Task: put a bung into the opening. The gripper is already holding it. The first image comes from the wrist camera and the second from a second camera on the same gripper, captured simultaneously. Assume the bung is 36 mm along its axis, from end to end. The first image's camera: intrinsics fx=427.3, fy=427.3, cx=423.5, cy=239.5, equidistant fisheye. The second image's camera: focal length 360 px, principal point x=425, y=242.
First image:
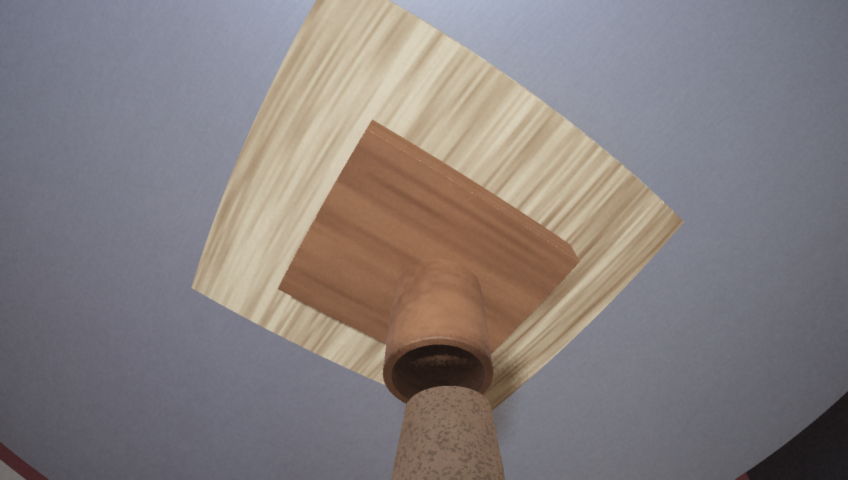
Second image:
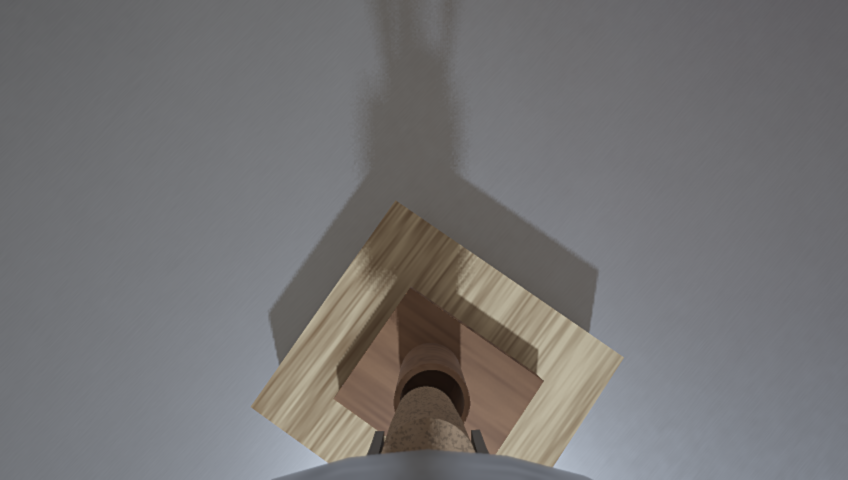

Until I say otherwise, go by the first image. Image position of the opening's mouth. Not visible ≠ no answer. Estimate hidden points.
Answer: x=438, y=377
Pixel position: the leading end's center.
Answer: x=448, y=412
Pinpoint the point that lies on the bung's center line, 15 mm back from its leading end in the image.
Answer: x=448, y=462
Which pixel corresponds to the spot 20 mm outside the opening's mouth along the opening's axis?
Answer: x=438, y=436
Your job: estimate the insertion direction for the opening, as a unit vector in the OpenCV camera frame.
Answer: [0.02, -0.49, 0.87]
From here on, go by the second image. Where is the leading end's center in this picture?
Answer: x=425, y=417
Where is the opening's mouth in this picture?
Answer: x=432, y=402
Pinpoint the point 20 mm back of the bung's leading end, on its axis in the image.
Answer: x=427, y=442
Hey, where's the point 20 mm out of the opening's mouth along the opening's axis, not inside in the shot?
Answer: x=433, y=424
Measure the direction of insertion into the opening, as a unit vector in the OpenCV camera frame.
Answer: [0.00, 0.06, 1.00]
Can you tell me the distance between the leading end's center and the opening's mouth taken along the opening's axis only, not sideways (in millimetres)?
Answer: 12.8 mm
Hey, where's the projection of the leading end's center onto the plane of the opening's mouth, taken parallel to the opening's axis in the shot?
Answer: x=425, y=404
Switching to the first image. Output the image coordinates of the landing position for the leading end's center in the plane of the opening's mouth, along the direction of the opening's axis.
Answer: x=447, y=376
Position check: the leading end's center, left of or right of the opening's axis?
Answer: right
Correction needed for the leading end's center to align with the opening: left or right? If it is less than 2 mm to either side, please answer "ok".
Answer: left
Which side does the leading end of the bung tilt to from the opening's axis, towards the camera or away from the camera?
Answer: towards
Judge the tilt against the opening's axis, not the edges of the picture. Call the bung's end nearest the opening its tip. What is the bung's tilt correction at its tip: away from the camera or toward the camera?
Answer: The tip needs 2° away from the camera.
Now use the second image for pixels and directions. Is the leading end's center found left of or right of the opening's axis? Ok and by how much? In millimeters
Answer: left, 2.5 mm
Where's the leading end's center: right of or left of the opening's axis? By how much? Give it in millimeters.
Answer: left, 2.5 mm
